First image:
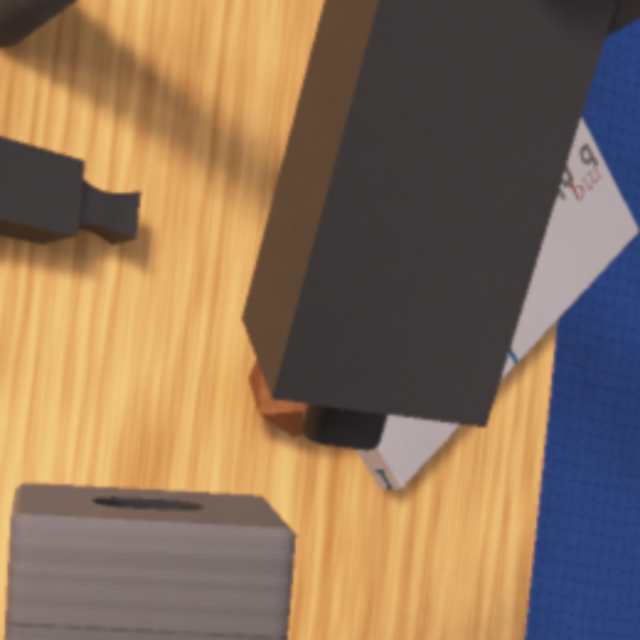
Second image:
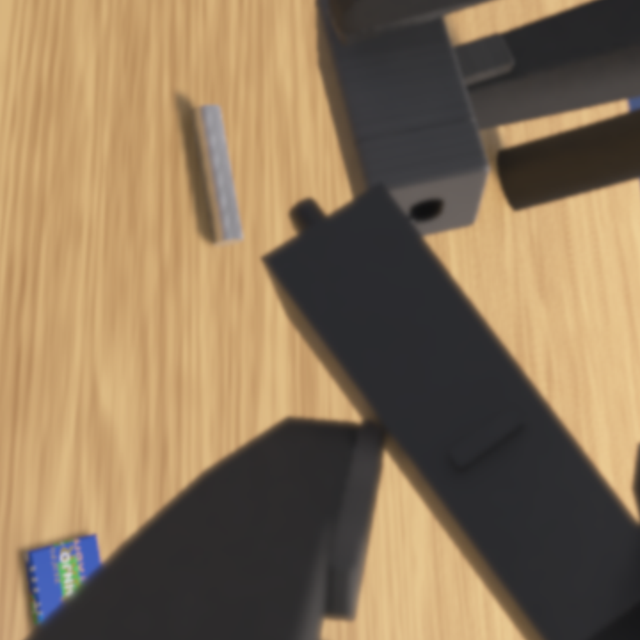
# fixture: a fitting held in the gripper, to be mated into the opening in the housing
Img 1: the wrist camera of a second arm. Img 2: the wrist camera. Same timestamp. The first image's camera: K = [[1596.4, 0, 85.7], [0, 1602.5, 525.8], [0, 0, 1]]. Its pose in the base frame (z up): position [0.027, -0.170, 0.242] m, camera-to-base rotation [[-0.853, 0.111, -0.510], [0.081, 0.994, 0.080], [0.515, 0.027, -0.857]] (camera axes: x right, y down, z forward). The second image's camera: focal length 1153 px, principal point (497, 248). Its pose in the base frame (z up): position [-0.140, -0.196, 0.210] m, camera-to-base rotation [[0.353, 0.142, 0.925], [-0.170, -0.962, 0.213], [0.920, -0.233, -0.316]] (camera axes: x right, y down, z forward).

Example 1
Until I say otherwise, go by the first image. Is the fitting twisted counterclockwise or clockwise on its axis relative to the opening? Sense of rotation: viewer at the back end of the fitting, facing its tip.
Counterclockwise

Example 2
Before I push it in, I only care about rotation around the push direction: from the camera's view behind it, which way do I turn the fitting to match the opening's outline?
Clockwise

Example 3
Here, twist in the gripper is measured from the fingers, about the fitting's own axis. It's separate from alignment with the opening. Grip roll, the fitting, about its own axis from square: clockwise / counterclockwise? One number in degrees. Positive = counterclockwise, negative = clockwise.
4.8

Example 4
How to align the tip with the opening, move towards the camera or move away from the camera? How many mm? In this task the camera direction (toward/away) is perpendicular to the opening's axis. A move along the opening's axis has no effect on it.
15.6 mm towards

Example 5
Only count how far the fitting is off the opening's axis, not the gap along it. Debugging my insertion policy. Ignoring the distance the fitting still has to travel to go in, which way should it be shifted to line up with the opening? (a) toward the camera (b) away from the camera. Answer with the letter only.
a

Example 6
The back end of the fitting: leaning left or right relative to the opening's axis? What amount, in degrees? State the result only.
9.0° right

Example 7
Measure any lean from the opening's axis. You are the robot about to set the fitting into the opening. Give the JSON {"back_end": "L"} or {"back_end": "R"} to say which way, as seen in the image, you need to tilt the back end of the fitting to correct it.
{"back_end": "L"}

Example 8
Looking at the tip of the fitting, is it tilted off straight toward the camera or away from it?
Away

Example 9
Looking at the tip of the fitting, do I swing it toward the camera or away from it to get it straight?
Toward

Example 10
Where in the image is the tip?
(339, 438)

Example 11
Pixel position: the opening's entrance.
(148, 503)

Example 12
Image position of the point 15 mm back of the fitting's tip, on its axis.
(398, 227)

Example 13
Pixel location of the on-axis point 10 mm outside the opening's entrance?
(158, 333)

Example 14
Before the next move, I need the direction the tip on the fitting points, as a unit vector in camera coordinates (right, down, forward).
[-0.17, 0.86, 0.48]

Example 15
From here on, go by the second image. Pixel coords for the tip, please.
(303, 213)

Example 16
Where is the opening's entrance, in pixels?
(425, 211)

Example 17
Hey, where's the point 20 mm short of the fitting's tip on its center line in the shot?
(421, 372)

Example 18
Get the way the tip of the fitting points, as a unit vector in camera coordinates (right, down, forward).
[-0.59, -0.73, 0.33]

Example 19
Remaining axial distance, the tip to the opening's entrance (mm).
3.1 mm

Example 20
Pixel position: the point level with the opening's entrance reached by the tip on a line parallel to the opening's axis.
(296, 184)

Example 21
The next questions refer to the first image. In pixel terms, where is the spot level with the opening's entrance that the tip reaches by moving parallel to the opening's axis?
(335, 483)

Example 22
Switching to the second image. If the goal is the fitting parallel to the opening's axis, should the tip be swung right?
Yes
